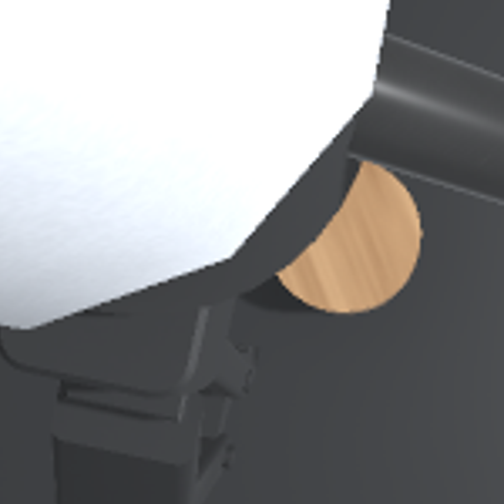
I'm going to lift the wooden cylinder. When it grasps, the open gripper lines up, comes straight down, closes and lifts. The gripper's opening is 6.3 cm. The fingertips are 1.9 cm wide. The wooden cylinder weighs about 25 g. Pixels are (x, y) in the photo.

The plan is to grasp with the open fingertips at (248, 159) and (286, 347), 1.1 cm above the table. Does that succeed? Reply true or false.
false
